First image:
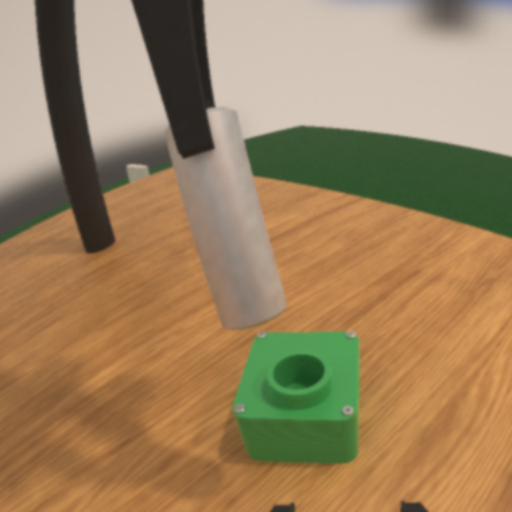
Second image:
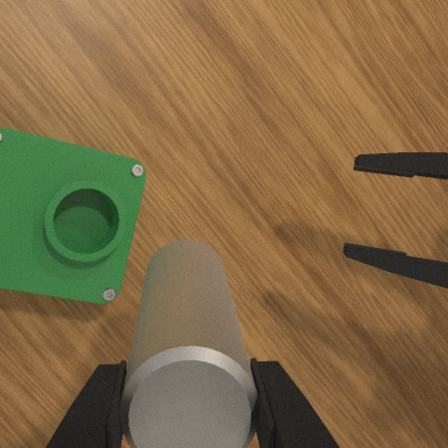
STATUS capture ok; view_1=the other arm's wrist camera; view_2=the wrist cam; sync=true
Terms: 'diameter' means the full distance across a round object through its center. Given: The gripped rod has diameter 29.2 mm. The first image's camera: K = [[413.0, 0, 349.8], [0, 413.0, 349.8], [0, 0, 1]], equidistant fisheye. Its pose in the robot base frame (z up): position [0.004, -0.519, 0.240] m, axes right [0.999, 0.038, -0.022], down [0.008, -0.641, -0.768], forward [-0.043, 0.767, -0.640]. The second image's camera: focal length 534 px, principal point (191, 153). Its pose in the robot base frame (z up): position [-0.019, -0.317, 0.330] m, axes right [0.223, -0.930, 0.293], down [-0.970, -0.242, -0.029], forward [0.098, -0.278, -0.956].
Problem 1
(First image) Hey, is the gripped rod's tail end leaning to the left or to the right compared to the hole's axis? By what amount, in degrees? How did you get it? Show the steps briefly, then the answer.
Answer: Tip at (255, 317)
50 mm back along its center line: (221, 202)
If it were straight, that would be at (235, 205)
The difference has a component of 16.6 px to the left
At about 2.62 px/mm, that's 16.6 / 2.62 = 6.3 mm
Its tail end leans asin(6.3 / 50) = 7° that way, so its tip points to the right
So: Left, 7°

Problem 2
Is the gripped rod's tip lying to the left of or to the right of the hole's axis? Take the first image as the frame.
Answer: Left

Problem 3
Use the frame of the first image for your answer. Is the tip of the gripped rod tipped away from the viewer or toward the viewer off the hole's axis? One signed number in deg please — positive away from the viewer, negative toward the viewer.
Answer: -16

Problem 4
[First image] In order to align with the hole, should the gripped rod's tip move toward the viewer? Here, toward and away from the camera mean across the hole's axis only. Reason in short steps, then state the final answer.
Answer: Tip at (255, 317), hole at (298, 371)
Gap along the axis ≈ 60.5 mm
Pushed straight in, it lands at (275, 413)
Its miss has a component of 37.2 px toward the viewer
Scale that way ≈ 1.29 px/mm
Offset = 37.2 / 1.29 = 28.8 mm
So: No

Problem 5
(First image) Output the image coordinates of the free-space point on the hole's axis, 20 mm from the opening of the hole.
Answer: (294, 343)

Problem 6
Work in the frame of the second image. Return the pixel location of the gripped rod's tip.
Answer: (185, 276)

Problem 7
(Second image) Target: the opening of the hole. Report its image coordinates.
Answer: (86, 221)

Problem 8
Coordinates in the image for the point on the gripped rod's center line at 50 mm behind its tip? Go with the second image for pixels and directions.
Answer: (187, 338)

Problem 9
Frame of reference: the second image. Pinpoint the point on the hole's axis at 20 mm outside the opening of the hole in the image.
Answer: (91, 225)

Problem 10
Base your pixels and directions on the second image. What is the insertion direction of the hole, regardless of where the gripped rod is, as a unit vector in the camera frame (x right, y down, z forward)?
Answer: [-0.29, 0.03, 0.96]

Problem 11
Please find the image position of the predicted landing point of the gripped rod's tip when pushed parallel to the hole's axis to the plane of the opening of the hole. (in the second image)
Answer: (149, 252)

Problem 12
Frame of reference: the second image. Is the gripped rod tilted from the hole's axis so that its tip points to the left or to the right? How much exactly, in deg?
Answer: Right, 16°

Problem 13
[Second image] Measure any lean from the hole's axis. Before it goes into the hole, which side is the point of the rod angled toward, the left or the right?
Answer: It's angled toward the right.
